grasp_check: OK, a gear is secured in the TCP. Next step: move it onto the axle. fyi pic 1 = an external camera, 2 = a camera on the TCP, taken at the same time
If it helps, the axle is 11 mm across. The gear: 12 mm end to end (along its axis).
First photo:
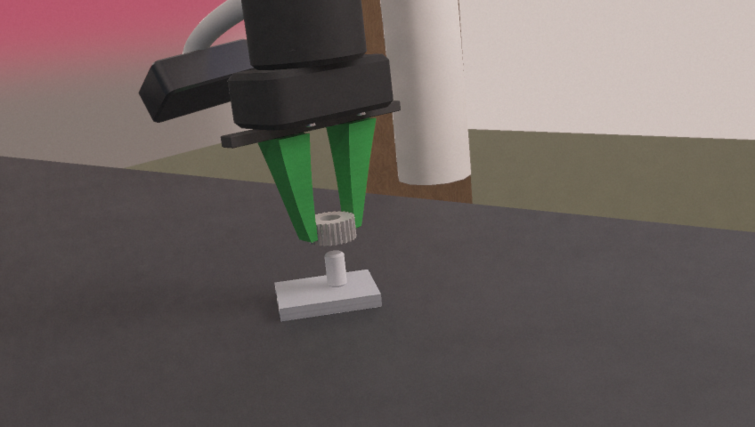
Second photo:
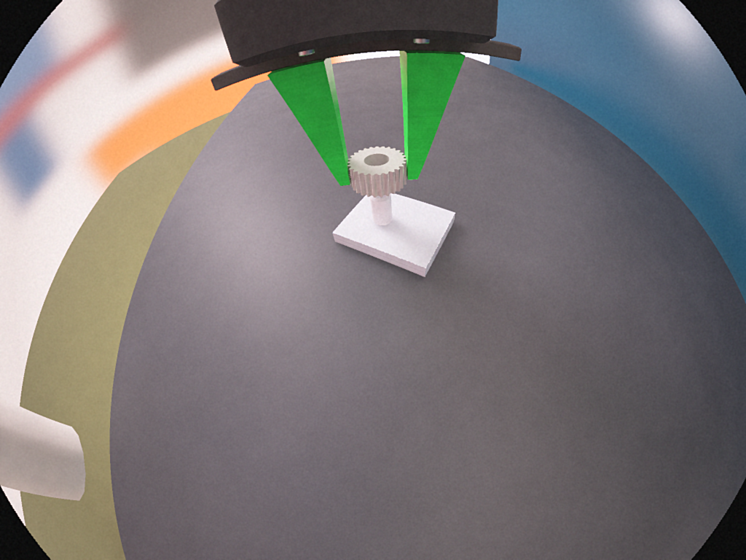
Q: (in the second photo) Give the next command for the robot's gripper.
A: It's lined up and straight, so push it straight on.
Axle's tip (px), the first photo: (333, 252)
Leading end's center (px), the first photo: (332, 238)
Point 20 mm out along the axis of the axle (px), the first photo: (330, 218)
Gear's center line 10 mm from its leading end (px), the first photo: (330, 221)
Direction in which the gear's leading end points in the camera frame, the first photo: [0.09, 0.96, 0.26]
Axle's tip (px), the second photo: (380, 193)
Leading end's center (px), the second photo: (378, 180)
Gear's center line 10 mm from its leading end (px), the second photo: (376, 163)
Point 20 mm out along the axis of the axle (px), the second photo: (376, 159)
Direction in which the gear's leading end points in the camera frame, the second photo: [0.09, 0.53, 0.84]
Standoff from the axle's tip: 8 mm
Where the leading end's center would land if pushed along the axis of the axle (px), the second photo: (379, 193)
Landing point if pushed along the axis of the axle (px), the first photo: (333, 252)
